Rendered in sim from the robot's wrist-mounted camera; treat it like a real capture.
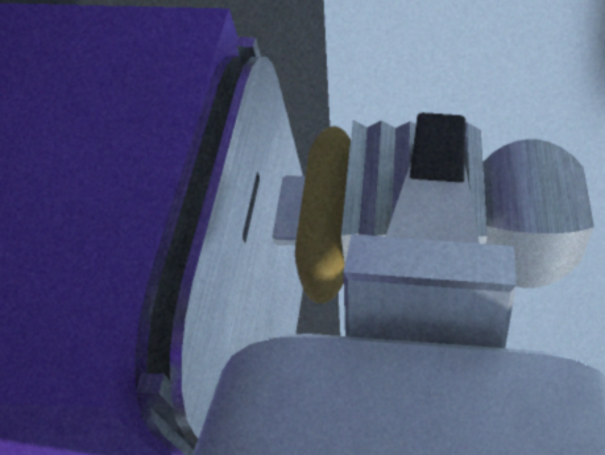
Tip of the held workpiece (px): (278, 209)
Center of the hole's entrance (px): (251, 206)
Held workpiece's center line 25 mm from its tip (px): (393, 211)
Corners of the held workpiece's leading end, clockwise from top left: (282, 176), (284, 183), (273, 244), (271, 237)
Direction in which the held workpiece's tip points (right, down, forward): [-1.00, -0.02, -0.03]
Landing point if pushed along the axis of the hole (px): (246, 208)
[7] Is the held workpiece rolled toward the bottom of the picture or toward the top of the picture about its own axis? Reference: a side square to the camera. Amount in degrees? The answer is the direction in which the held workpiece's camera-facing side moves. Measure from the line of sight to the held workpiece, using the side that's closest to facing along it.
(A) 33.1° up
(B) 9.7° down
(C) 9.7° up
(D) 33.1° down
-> A
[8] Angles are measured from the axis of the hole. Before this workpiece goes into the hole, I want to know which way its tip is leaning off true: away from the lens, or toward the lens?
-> Toward the lens
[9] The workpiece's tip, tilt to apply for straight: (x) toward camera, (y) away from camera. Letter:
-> y
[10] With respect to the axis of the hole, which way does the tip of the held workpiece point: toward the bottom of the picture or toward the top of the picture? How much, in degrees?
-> 0.5° down
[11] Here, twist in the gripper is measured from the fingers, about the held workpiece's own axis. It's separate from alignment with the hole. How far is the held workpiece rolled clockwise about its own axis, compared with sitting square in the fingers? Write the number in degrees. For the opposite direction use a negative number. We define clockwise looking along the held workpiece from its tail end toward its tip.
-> -14.1
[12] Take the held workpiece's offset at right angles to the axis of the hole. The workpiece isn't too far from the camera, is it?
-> No, it isn't.
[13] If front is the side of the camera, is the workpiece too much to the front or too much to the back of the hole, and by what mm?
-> Too much to the front, 4.0 mm.
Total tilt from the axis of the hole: 2.7°
